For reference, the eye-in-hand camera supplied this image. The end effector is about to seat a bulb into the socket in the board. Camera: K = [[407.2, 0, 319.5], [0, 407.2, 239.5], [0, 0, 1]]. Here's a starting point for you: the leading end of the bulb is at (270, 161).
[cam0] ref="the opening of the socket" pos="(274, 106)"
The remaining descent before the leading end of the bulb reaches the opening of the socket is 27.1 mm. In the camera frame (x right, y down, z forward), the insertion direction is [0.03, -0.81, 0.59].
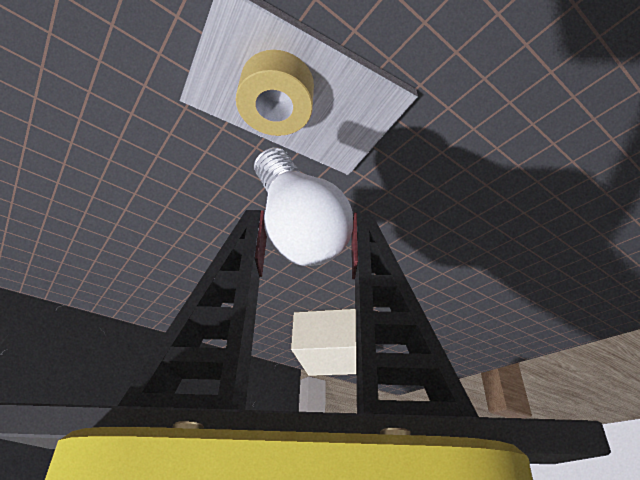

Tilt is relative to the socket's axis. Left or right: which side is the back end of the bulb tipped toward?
Right
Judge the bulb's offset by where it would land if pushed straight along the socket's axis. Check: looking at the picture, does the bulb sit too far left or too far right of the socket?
Too far right
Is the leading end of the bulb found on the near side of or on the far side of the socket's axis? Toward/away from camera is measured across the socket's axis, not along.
far side
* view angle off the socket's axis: 37 deg
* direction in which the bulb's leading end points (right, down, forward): [-0.47, -0.73, 0.50]
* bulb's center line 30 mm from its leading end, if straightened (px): (259, 237)
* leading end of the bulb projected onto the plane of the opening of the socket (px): (278, 108)
